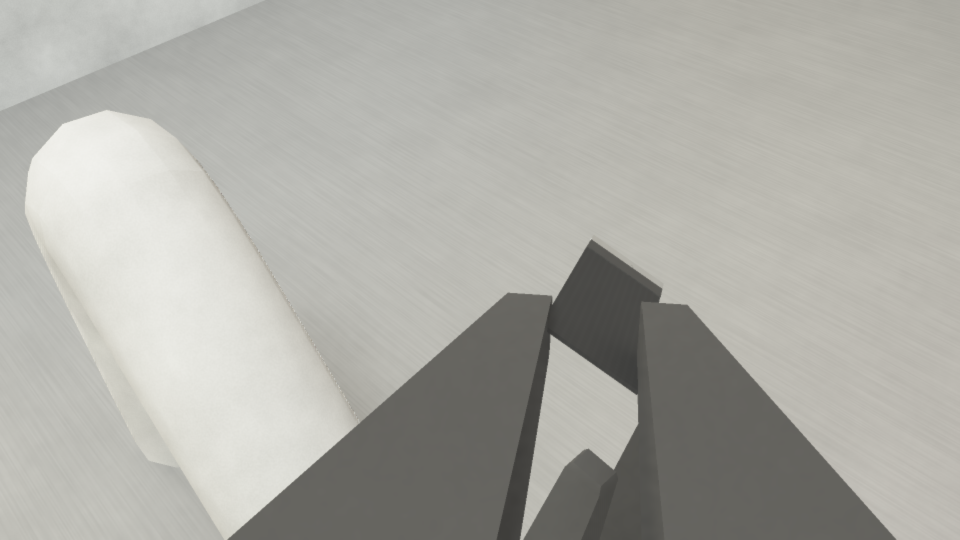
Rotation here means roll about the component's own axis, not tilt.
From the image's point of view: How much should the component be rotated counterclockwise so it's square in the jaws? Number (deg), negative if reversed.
31
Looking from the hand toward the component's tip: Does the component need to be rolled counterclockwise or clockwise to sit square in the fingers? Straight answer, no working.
Counterclockwise
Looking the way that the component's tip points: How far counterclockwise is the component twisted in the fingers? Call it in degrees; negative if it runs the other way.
-31
